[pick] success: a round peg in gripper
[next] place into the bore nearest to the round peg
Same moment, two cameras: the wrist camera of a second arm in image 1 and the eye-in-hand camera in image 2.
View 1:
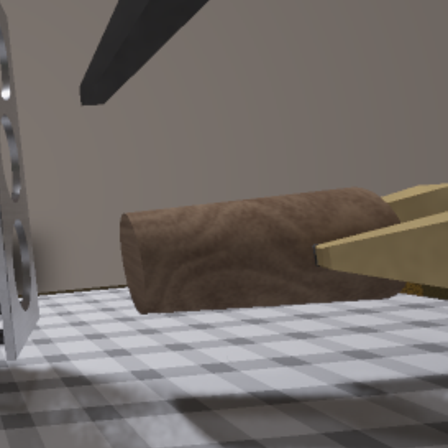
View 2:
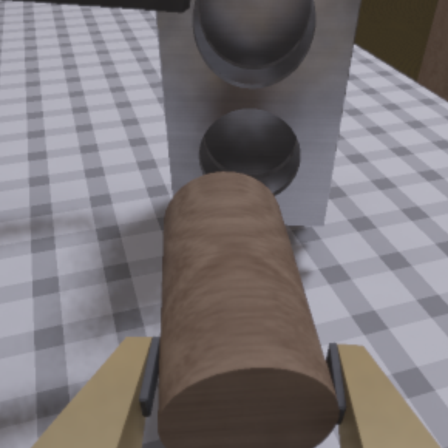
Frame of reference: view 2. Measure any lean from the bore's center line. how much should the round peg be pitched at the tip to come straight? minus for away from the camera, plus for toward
+2°

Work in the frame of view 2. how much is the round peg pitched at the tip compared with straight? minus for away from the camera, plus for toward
-2°

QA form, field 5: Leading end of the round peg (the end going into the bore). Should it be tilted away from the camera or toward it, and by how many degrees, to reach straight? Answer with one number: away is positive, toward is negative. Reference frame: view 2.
-2°

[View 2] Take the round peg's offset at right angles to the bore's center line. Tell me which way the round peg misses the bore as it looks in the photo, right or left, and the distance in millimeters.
Left, 6 millimeters

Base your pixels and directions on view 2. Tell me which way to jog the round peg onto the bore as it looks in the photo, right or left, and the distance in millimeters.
Right, 6 millimeters

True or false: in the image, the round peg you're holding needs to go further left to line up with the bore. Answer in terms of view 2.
False

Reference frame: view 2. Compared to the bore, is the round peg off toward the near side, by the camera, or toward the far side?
Toward the far side, 1 mm.

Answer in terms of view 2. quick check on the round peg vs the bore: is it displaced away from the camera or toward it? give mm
away from the camera, 1 mm

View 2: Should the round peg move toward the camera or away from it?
toward

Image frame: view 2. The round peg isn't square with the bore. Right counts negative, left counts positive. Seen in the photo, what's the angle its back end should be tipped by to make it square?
7°
